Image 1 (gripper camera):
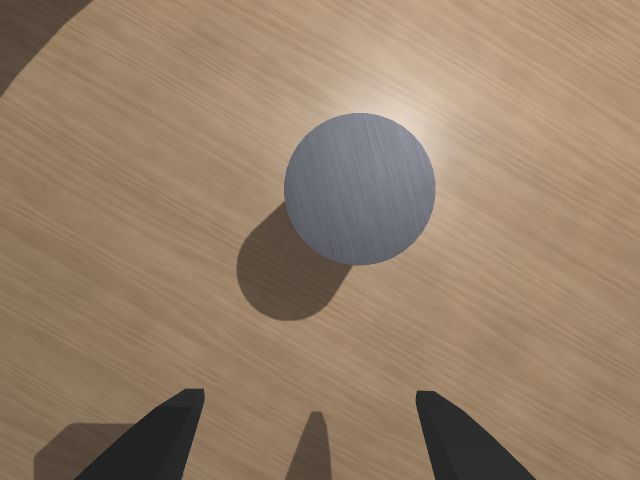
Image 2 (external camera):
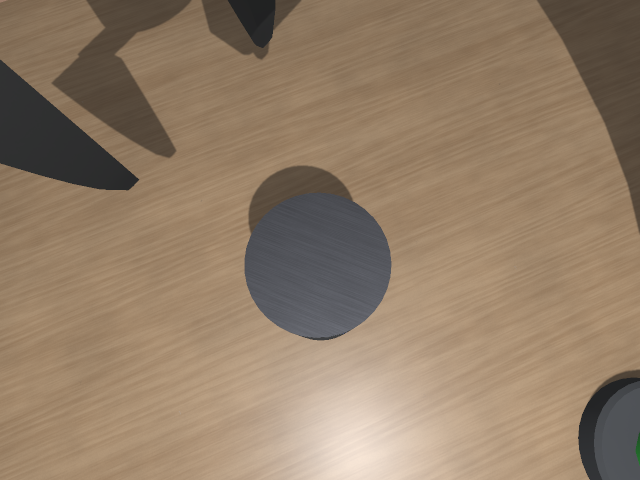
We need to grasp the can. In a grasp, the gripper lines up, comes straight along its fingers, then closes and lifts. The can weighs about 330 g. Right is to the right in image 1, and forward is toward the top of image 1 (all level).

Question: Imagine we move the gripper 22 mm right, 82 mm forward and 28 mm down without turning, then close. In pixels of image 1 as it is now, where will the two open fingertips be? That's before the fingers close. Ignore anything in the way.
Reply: [269, 187] and [445, 191]

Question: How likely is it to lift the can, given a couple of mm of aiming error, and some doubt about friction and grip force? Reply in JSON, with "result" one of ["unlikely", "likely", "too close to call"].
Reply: {"result": "likely"}

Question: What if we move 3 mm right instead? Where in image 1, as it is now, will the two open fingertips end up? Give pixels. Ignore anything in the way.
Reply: [211, 392] and [423, 395]

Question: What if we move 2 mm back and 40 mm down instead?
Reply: [229, 359] and [392, 361]

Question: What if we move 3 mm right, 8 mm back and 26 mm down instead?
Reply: [227, 383] and [405, 385]

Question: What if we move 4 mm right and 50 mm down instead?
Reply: [241, 348] and [395, 350]

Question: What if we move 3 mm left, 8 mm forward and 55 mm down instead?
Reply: [229, 330] and [380, 332]

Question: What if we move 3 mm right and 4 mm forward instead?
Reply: [211, 383] and [423, 385]

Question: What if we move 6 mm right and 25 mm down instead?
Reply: [235, 367] and [414, 369]
